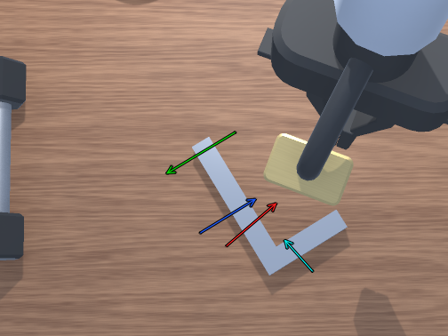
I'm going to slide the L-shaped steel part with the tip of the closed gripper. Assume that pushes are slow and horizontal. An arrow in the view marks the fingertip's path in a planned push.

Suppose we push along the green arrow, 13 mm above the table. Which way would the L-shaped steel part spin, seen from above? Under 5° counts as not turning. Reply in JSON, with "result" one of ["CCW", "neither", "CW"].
{"result": "CCW"}
